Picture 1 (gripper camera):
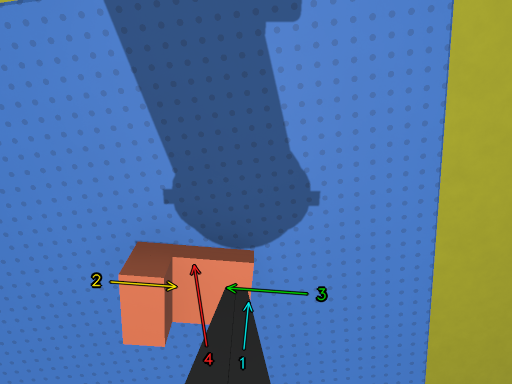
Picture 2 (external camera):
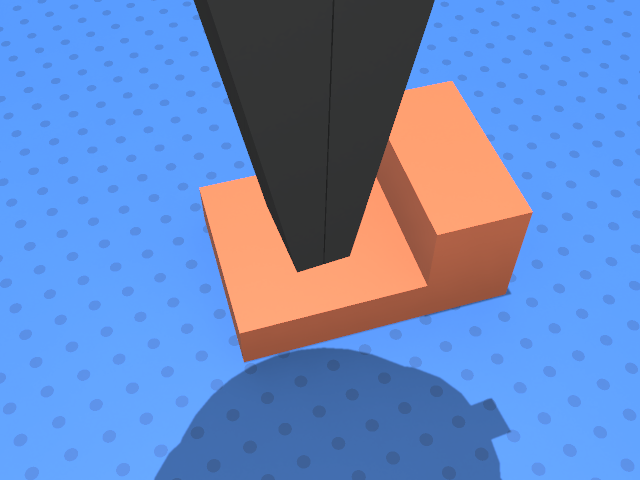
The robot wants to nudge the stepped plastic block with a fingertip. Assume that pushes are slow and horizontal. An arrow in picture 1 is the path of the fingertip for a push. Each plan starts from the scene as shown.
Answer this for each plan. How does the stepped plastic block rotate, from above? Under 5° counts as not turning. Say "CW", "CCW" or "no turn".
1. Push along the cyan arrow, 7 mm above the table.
CCW
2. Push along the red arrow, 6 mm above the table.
CCW
